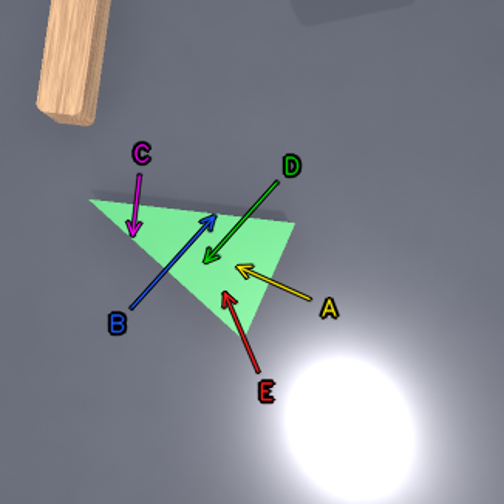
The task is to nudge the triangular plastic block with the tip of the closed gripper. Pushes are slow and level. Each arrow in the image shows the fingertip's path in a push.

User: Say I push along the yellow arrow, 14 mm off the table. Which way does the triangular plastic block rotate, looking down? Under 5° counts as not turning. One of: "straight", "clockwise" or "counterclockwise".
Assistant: straight
